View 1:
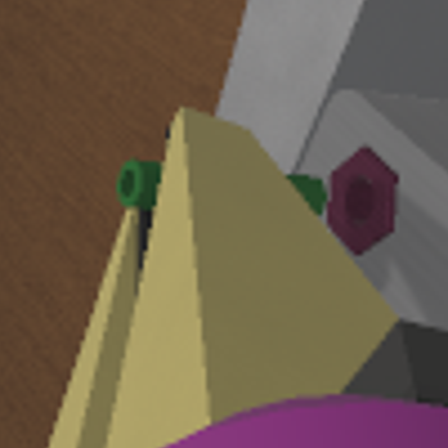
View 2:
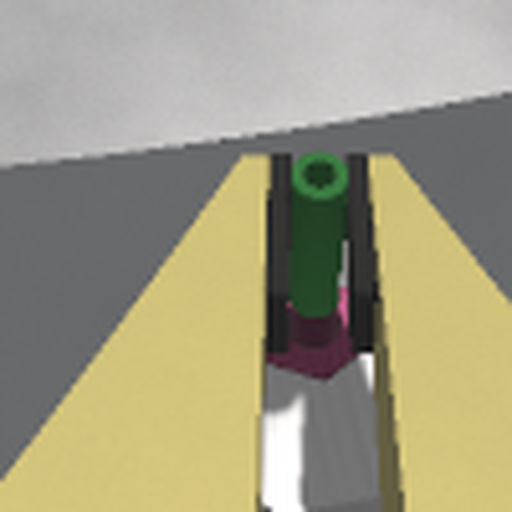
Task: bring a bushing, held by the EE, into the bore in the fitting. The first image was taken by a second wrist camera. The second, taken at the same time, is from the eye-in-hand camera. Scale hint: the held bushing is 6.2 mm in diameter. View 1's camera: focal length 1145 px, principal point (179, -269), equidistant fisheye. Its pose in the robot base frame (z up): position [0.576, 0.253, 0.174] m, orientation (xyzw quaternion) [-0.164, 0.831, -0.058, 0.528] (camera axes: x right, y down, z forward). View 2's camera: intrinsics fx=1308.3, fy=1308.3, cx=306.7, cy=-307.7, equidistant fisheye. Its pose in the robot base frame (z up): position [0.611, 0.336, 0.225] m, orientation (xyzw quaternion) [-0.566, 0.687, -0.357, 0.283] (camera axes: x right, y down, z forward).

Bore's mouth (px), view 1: (356, 200)
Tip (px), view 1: (312, 198)
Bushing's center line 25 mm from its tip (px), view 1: (151, 185)
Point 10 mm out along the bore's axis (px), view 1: (298, 197)
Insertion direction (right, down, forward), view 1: [0.86, 0.27, 0.44]
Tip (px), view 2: (314, 296)
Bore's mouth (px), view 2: (313, 323)
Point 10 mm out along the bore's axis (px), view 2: (315, 288)
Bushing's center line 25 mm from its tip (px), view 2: (319, 191)
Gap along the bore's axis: 7.7 mm
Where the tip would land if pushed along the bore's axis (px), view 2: (313, 324)
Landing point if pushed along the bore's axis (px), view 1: (356, 200)

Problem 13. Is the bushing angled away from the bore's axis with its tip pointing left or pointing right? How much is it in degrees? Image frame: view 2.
0°
